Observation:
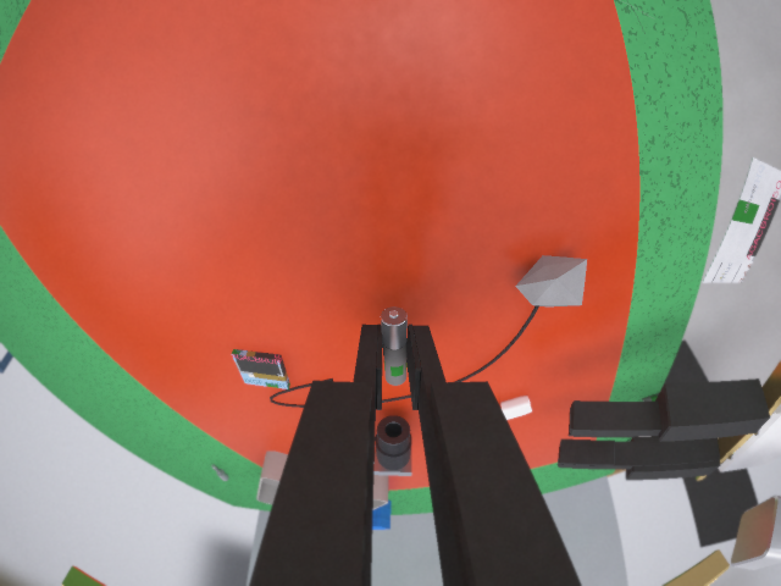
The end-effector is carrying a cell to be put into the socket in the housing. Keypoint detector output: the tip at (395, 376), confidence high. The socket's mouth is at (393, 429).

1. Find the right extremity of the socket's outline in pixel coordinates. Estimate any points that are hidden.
(401, 429)

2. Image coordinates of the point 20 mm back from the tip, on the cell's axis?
(395, 352)

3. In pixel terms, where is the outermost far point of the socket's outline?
(393, 422)

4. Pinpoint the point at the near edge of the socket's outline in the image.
(393, 436)

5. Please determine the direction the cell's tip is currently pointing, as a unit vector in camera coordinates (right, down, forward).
[0.03, 0.73, 0.68]

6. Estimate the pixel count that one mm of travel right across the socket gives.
1.5

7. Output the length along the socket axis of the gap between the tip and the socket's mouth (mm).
71.4

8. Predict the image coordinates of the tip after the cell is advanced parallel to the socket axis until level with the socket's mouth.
(395, 436)

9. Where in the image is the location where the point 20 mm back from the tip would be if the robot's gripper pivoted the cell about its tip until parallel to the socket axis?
(396, 351)

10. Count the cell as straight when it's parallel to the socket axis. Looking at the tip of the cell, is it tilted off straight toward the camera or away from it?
Away

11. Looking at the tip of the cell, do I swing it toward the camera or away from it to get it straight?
Toward

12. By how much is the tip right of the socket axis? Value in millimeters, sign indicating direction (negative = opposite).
1.2

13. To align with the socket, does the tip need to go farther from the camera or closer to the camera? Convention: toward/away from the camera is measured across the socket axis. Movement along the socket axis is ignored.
Farther

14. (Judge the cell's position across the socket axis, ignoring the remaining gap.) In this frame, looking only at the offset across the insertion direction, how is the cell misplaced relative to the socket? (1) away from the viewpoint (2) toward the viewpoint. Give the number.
2

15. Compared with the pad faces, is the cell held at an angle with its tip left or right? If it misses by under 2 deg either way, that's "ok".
Right
